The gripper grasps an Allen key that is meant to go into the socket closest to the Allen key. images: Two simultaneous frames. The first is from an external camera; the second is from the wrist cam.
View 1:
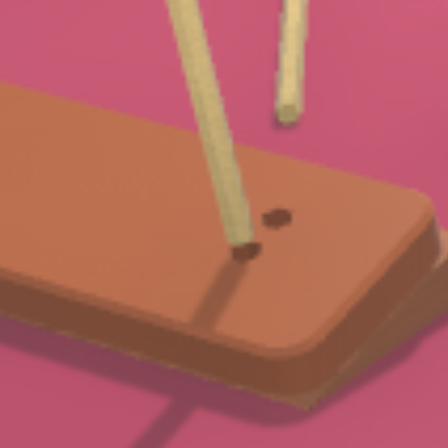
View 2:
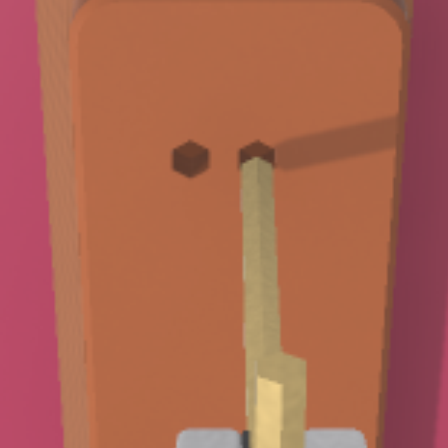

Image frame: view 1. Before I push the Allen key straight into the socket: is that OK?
Yes. It's lined up and straight, so push it straight in.
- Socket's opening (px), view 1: (245, 251)
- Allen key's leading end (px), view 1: (241, 237)
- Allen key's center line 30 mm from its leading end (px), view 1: (191, 39)
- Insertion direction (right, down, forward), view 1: [0.21, 0.76, 0.61]
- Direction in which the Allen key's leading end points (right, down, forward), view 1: [0.21, 0.76, 0.61]
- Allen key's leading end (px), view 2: (256, 171)
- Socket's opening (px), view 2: (257, 159)
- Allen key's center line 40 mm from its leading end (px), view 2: (264, 403)
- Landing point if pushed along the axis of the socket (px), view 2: (256, 161)
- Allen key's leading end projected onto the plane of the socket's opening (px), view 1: (244, 250)
